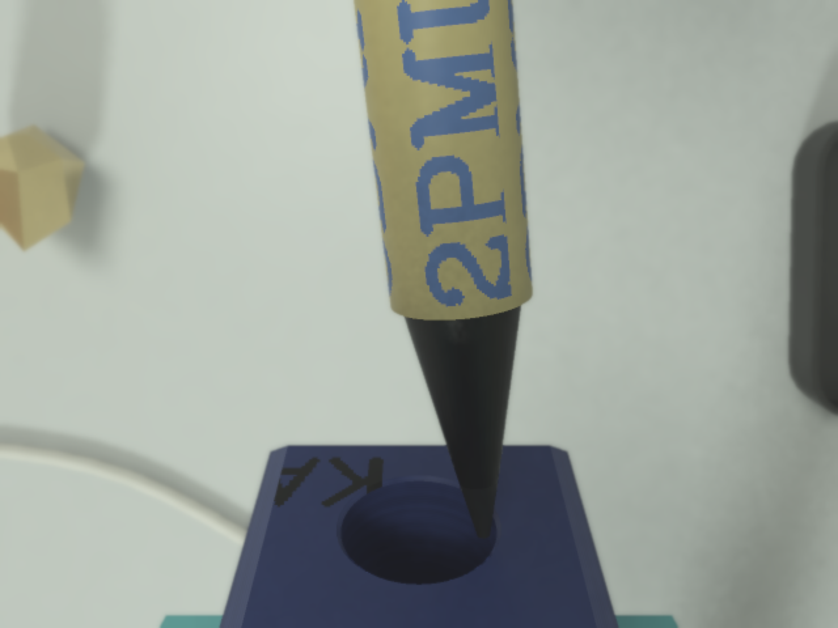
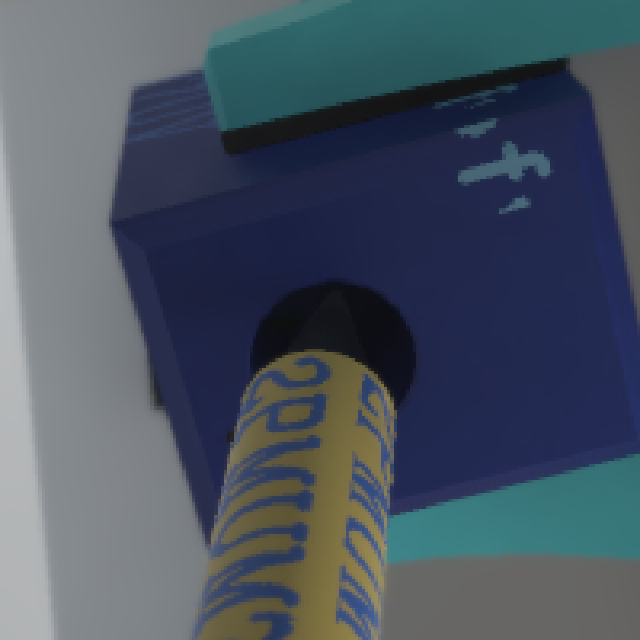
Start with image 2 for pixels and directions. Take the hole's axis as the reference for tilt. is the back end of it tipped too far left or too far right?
left
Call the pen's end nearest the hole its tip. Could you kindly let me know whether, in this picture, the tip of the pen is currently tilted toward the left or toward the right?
The tip is tilted toward the right.
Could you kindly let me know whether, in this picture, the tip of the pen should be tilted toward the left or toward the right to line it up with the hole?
The tip should be tilted toward the left.
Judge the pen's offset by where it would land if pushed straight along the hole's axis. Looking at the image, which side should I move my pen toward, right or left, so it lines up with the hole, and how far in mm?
Left, 1.2 mm
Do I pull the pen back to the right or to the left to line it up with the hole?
left
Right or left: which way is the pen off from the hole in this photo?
It's off to the right.
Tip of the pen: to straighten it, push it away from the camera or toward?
Away
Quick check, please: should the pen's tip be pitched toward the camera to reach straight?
No
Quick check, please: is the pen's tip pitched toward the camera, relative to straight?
Yes
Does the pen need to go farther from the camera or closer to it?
Farther from the camera, by 5.2 mm.
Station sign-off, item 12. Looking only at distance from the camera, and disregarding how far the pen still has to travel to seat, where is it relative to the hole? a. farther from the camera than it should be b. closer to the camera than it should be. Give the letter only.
b
